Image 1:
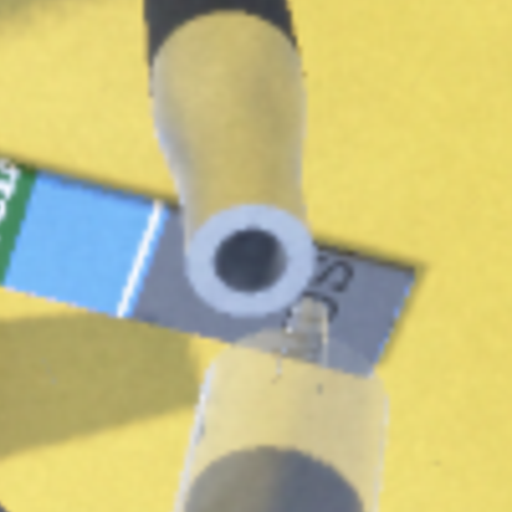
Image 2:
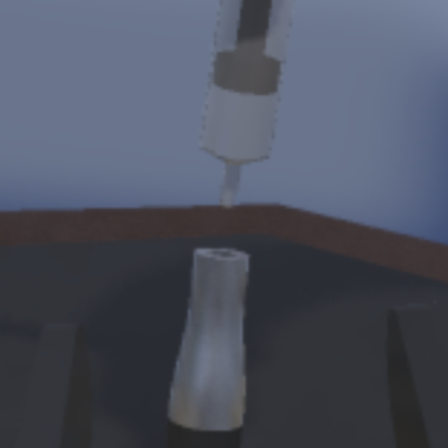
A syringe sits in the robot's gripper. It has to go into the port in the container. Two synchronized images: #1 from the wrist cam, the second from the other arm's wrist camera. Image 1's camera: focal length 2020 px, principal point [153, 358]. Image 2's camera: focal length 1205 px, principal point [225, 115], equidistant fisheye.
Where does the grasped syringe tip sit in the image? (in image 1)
[310, 314]

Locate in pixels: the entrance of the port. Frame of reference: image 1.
[250, 261]

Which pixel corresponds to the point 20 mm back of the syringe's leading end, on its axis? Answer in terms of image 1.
[286, 454]

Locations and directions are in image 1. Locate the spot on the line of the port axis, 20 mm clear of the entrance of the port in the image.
[266, 379]

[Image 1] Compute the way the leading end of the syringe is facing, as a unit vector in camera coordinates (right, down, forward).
[0.16, -0.59, 0.79]

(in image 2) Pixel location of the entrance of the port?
[221, 253]

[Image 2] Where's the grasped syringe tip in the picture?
[227, 205]

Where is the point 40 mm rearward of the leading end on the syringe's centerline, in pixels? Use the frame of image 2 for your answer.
[252, 31]

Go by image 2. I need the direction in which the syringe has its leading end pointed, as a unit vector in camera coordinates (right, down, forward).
[-0.14, 0.96, 0.26]

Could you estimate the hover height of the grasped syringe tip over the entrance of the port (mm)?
10 mm

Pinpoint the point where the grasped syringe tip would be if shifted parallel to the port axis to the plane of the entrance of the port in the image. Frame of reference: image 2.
[222, 249]

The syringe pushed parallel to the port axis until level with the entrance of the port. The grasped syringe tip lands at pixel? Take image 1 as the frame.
[300, 257]

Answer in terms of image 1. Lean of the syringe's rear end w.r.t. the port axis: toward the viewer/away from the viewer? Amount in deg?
Away, 2 degrees

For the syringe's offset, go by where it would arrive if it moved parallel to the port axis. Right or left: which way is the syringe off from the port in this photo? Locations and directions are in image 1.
It's off to the right.

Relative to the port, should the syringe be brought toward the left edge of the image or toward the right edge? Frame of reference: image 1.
It should be brought toward the left edge.

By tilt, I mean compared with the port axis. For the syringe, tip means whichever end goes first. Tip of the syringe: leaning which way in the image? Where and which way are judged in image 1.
Right
